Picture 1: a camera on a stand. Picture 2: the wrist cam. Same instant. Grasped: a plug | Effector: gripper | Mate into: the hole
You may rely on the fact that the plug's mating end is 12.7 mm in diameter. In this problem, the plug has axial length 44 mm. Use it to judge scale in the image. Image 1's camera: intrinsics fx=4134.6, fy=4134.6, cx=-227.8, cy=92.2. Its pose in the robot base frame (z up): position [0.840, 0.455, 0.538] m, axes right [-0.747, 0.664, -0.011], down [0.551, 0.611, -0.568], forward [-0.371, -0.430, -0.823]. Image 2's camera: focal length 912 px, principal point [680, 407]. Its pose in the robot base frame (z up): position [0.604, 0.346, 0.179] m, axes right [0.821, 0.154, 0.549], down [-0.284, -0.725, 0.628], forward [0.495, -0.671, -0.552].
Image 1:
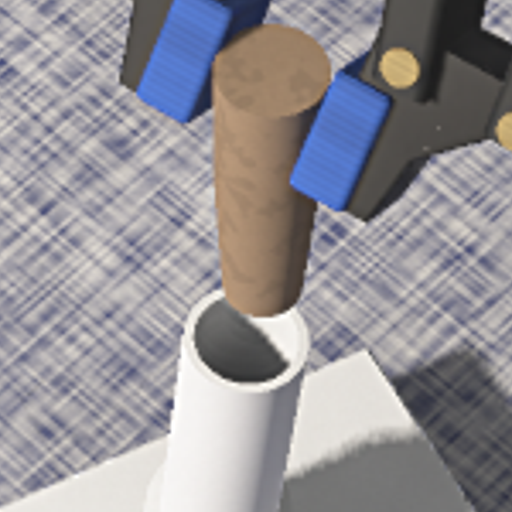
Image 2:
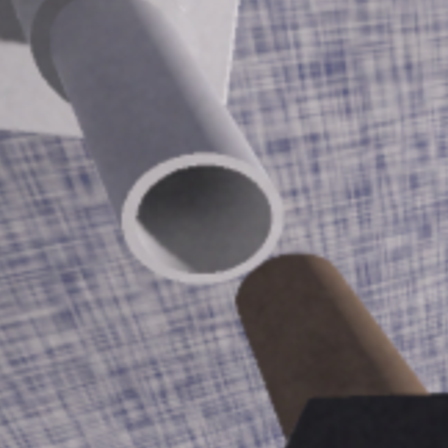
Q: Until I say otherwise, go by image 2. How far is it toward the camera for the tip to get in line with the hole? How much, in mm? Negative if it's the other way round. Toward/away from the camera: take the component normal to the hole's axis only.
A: -3

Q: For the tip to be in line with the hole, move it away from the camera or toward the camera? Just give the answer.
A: Away

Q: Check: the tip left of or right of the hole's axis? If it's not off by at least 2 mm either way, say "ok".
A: Right

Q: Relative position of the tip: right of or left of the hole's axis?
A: Right

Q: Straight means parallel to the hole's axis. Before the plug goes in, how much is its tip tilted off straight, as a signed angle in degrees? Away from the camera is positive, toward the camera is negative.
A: -4°

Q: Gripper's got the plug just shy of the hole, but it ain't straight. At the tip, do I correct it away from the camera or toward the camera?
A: Away
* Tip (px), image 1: [262, 284]
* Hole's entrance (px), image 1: [246, 338]
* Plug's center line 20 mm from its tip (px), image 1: [266, 190]
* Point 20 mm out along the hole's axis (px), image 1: [259, 255]
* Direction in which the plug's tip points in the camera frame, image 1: [0.07, 0.60, 0.80]
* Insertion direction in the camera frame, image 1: [0.01, 0.57, 0.82]
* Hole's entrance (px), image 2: [206, 221]
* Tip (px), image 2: [290, 295]
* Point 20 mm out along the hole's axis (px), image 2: [261, 328]
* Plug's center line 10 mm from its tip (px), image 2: [328, 363]
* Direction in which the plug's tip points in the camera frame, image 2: [-0.55, -0.67, 0.49]
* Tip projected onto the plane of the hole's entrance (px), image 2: [231, 188]
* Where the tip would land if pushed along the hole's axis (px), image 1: [248, 369]

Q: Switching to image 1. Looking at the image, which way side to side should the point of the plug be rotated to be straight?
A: Left

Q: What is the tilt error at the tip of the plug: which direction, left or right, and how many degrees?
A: Right, 4°
